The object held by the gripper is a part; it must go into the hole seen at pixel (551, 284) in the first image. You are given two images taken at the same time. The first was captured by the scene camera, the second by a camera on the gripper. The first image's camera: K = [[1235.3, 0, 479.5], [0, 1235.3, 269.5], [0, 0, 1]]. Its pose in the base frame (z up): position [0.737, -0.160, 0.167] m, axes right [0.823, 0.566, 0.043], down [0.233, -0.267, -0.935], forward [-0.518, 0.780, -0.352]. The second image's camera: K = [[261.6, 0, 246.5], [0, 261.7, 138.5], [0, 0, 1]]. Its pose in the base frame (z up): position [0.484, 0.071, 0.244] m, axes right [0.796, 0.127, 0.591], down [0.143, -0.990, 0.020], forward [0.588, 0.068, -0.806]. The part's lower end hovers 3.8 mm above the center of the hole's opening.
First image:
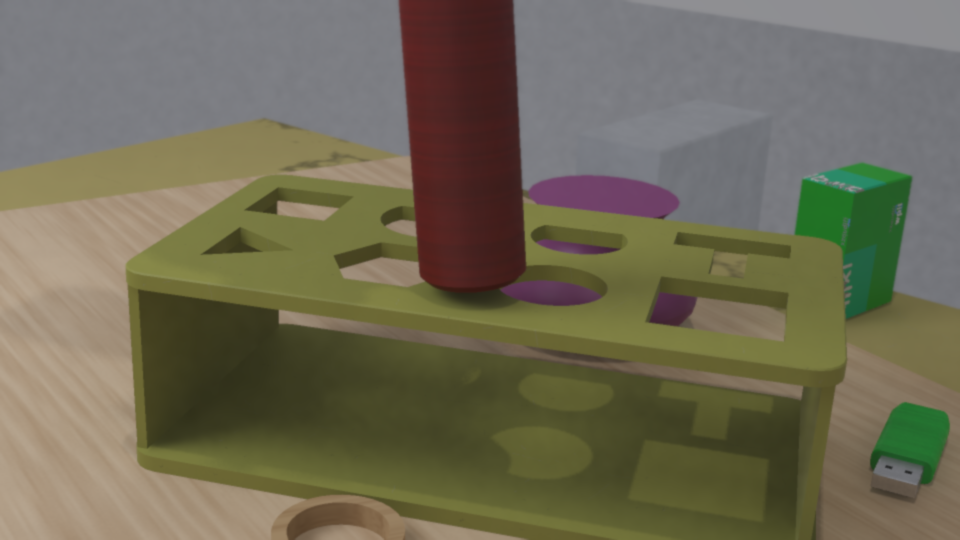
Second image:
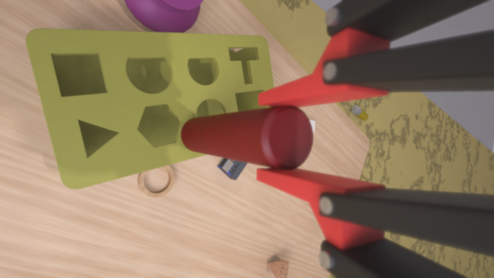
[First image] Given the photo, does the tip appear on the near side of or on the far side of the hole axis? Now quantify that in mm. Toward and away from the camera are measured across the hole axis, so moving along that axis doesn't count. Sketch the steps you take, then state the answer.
The first image: tip at (473, 277), hole at (551, 284)
The second image: tip at (197, 134), hole at (212, 116)
Let g be the gap along the axis, d the offset away from the first image's camera, and s the offset to the right in the first image
s ≈ -20.2 mm
In the first image it looks 0.4 mm out along the axis: 0.93 g + 0.36 d + 0.01 s = 0.4
In the second image it looks 13.2 mm across the axis (down is positive): -0.96 d - 0.27 s = 13.2
Solving: g = 3.8 mm, d = -8.1 mm
Final answer: 8.1 mm to the near side

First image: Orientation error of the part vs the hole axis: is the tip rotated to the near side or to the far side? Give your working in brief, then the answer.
Tip at (473, 277)
50 mm back along its center line: (461, 81)
If it were straight, that would be at (482, 82)
The difference has a component of 1.8 px to the far side
At about 0.89 px/mm, that's 1.8 / 0.89 = 2.0 mm
Its tail end leans asin(2.0 / 50) = 2° that way, so its tip points to the near side
Final answer: Near side

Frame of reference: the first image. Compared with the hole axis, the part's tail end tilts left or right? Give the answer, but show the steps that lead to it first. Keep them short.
Tip at (473, 277)
50 mm back along its center line: (461, 81)
If it were straight, that would be at (482, 82)
The difference has a component of 21.4 px left
At about 4.16 px/mm, that's 21.4 / 4.16 = 5.1 mm
Its tail end leans asin(5.1 / 50) = 6° that way, so its tip points right
Final answer: Left
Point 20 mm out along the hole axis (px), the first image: (556, 211)
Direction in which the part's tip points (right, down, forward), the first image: [0.06, 0.95, 0.31]
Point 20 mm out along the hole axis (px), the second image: (224, 115)
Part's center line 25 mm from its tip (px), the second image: (209, 135)
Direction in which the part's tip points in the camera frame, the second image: [-0.50, -0.03, 0.87]
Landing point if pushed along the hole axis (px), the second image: (195, 134)
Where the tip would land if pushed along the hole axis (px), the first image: (472, 291)

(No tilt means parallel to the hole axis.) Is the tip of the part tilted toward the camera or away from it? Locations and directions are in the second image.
away

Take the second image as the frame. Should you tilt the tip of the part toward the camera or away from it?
toward

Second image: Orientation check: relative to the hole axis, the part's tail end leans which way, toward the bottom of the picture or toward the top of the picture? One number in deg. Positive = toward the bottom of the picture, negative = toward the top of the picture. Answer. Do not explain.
0

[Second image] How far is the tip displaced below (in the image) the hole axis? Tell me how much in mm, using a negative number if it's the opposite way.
+14.3

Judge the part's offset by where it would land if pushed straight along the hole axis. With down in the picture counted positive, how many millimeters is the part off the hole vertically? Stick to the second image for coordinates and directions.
14.3 mm
